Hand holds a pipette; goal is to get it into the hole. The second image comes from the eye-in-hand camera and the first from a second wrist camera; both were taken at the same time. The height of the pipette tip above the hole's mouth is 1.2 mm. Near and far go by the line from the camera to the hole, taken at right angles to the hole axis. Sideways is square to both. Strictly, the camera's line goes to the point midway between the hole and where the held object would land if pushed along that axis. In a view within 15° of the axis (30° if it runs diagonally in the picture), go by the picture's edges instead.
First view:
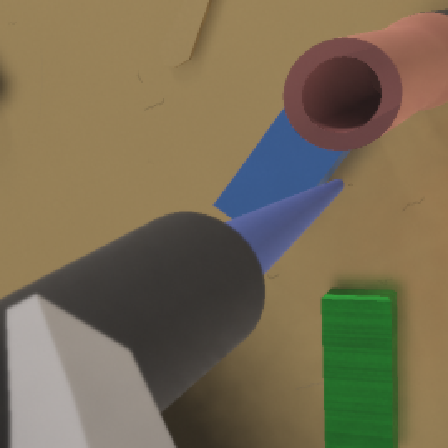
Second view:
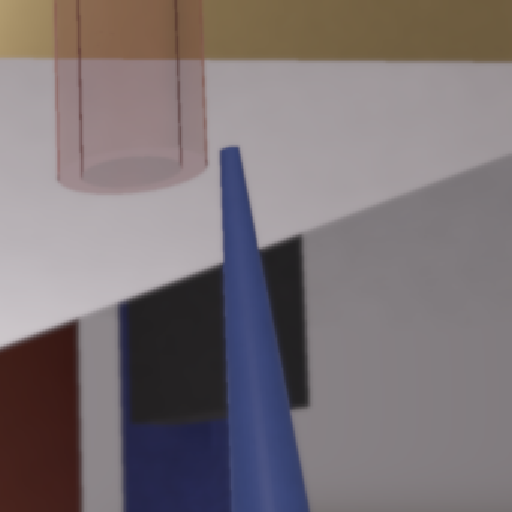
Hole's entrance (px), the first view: (340, 95)
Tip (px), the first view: (337, 185)
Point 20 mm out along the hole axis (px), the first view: (303, 110)
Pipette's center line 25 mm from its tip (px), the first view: (273, 229)
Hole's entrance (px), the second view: (130, 172)
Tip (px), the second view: (229, 149)
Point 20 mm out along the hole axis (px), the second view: (136, 376)
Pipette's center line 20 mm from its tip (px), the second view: (254, 375)
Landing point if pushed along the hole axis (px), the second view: (228, 136)
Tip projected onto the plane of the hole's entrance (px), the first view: (339, 183)

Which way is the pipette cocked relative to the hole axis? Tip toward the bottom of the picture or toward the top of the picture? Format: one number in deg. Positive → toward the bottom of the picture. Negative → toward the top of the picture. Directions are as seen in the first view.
-2.2

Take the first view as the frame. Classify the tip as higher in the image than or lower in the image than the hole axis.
Lower

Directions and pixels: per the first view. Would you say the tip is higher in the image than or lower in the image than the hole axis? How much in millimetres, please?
11 mm lower

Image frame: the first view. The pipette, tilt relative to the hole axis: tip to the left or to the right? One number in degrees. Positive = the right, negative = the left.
3.6

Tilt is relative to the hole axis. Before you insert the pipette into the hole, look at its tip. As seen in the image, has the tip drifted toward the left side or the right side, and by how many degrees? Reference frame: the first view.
The right side, 3.6 degrees

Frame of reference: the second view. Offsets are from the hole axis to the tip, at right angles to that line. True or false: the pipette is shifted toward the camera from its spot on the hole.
True

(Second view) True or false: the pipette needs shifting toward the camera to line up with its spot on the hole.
False

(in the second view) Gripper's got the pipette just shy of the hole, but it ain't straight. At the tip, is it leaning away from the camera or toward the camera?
Toward

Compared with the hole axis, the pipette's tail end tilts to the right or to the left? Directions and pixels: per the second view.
Right
